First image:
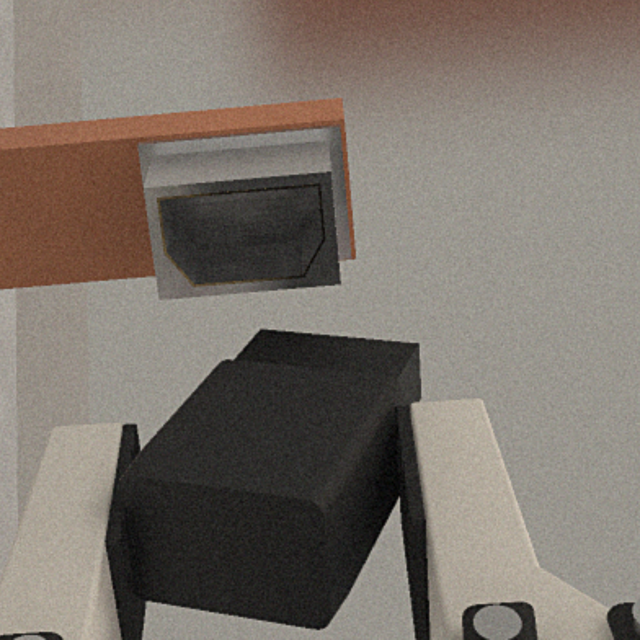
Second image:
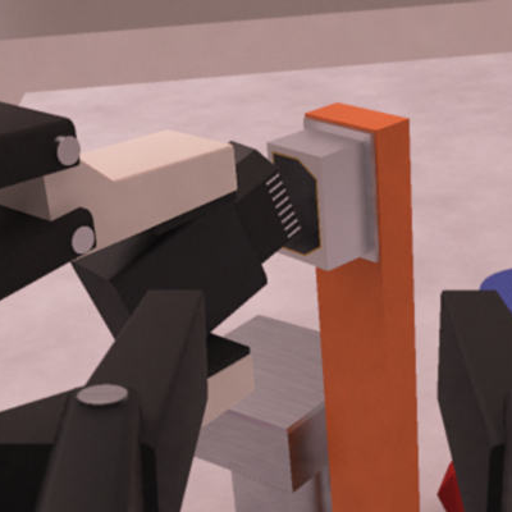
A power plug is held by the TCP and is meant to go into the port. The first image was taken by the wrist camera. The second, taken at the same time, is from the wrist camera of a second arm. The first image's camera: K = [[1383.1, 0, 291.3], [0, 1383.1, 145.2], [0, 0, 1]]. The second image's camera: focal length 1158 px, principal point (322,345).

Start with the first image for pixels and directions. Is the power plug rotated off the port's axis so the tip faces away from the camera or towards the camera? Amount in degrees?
1° away
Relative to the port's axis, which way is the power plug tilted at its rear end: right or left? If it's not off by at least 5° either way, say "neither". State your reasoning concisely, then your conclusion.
Tip at (341,379)
30 mm back along its center line: (262,494)
If it were straight, that would be at (351,507)
The difference has a component of 88.8 px left
At about 8.6 px/mm, that's 88.8 / 8.6 = 10.3 mm
Its rear end leans asin(10.3 / 30) = 20° that way, so its tip points right
Answer: Left
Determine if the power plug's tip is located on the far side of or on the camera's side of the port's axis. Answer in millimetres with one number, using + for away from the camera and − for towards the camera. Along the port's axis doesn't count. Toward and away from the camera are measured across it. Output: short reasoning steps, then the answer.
The first image: tip at (341,379), port at (243,236)
The second image: tip at (270,191), port at (297,206)
Let g be the gap along the axis, d the offset away from the first image's camera, and s the offset to the right in the first image
s ≈ 13.7 mm
In the first image it looks 18.4 mm out along the axis: 0.39 g + 0.92 d - 0.08 s = 18.4
In the second image it looks 4.0 mm out along the axis: 0.79 g - 0.53 d - 0.32 s = 4.0
Solving: g = 19.3 mm, d = 13.0 mm
Answer: 13.0
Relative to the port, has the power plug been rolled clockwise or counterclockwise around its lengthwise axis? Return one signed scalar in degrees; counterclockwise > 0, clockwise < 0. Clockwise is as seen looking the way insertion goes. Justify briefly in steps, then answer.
Across its tip, its midline runs from (264,371) to (421,388)
Matched to the port, that would run from (264,373) to (421,386)
So it's rolled about 1° clockwise
Answer: -1
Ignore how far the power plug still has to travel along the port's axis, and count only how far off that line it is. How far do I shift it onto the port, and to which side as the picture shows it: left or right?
13.7 mm to the left
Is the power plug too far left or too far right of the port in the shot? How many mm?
Right, 13.7 mm
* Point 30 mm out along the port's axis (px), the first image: (236,331)
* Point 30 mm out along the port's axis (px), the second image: (194,247)
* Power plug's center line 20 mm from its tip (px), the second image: (199,249)
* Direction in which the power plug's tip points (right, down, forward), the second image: [0.69, -0.62, 0.37]
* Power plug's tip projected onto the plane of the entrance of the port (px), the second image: (337,166)
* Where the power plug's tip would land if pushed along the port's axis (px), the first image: (336,316)
